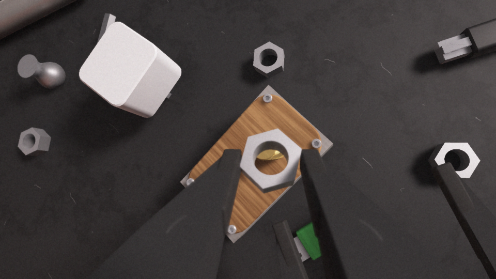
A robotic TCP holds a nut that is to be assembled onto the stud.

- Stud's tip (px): x=263, y=147
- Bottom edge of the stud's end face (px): x=263, y=159
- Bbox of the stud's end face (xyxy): [250, 134, 275, 159]
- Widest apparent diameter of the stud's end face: 26 px
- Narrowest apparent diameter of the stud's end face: 25 px
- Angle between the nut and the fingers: 39°

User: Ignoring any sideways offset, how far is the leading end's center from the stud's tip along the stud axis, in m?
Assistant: Can't tell exactly when looking along the axis: about 0.012 to 0.026 m. A look from the side would help.
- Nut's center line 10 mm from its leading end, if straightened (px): x=264, y=165
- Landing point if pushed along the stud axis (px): x=278, y=164
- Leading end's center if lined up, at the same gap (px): x=252, y=145

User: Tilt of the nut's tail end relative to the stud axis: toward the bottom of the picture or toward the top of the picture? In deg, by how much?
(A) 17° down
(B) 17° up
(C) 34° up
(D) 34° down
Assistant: B

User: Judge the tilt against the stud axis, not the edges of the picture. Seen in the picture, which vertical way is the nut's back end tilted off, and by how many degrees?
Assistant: Up, 17°

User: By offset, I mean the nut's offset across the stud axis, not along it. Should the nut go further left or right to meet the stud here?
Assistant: left

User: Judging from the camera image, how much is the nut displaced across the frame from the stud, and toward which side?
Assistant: 7 mm toward the right

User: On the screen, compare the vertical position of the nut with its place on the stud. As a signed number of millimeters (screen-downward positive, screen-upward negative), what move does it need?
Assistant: -8 mm

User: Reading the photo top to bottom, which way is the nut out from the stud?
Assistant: Toward the bottom

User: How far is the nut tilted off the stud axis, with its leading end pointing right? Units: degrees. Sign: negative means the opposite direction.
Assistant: -11

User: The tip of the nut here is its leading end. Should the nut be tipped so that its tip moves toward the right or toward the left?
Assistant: Its tip should move toward the right.
